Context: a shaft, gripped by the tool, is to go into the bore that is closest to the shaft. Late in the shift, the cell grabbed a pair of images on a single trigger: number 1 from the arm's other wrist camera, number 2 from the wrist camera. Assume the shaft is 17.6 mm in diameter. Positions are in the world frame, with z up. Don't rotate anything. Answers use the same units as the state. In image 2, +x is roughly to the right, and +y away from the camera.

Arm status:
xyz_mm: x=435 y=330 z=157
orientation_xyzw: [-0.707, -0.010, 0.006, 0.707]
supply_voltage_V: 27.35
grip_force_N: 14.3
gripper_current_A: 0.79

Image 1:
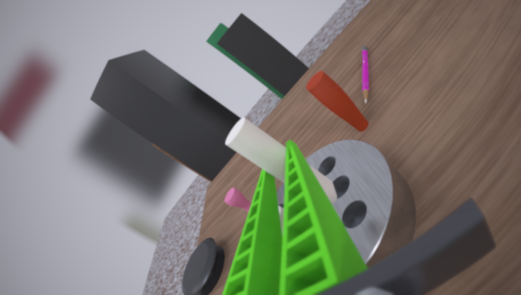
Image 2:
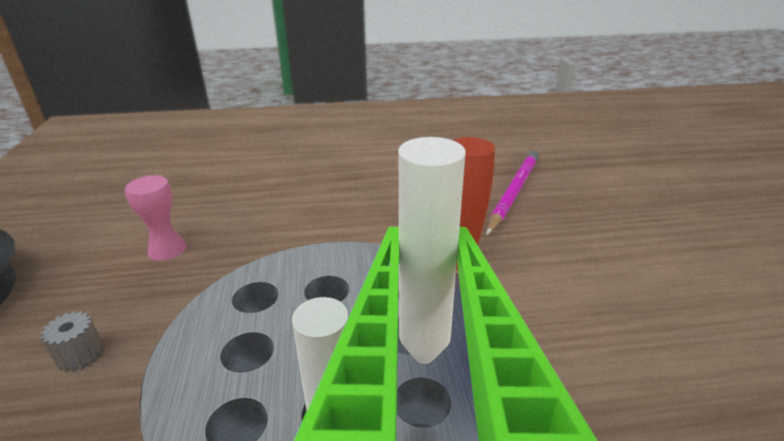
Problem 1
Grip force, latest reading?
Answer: 14.3 N

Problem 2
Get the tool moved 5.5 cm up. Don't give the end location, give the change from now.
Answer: x=0 y=0 z=55
